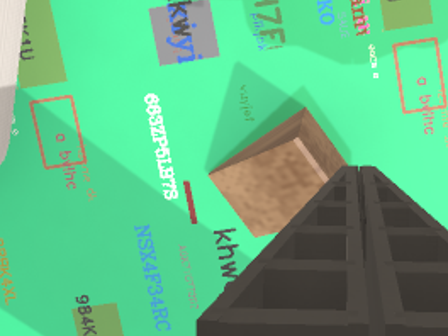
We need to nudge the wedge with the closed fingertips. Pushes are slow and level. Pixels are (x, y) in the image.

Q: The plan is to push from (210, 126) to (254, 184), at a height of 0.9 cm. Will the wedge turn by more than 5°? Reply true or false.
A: true
